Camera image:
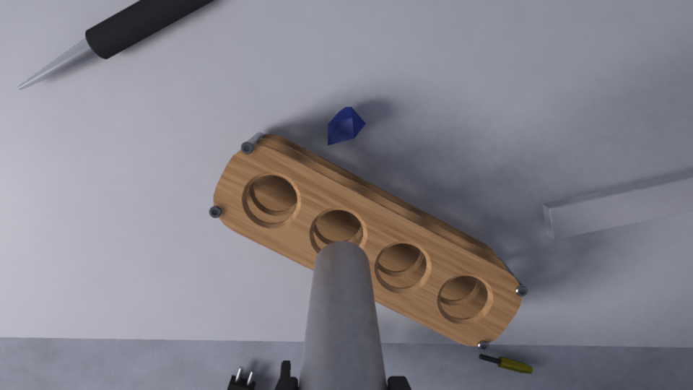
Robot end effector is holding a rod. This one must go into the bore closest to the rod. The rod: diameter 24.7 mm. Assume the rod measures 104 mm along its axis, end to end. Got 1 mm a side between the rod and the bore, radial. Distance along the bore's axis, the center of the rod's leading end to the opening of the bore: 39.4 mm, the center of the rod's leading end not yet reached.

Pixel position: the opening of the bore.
(338, 234)

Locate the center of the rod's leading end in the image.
(341, 265)

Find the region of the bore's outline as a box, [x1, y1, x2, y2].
[313, 210, 363, 258]

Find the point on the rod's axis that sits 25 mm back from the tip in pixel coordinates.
(342, 290)

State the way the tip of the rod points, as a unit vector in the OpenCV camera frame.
[0.00, -0.25, 0.97]

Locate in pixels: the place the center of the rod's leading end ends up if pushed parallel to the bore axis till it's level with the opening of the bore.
(341, 234)

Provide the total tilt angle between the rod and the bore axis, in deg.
0
